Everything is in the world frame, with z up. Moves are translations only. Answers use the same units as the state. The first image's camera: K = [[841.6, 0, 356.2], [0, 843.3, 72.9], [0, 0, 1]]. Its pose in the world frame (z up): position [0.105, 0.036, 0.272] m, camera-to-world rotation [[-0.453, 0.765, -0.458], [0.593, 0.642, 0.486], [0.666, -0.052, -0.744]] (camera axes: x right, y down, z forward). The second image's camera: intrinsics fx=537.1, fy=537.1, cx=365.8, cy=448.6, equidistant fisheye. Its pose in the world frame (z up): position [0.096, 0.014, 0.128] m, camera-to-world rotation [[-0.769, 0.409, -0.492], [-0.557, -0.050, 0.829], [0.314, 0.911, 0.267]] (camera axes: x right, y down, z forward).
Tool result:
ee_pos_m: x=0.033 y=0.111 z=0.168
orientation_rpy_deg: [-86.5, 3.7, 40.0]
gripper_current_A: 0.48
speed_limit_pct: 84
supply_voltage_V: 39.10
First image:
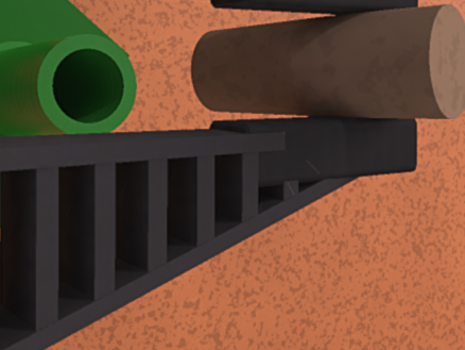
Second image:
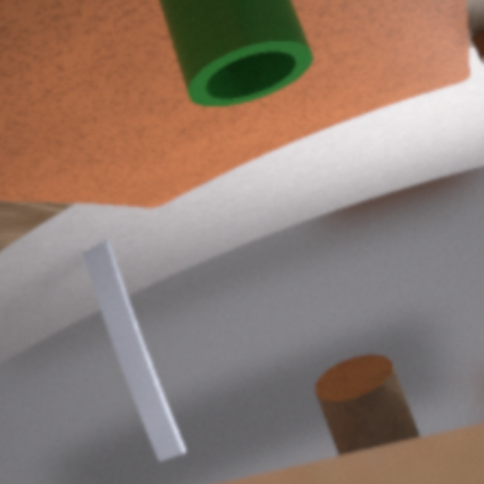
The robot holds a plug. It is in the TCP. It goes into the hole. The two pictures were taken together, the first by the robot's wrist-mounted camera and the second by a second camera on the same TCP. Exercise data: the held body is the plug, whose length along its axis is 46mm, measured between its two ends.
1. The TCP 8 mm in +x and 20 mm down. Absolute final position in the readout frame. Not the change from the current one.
x=0.041 y=0.111 z=0.148
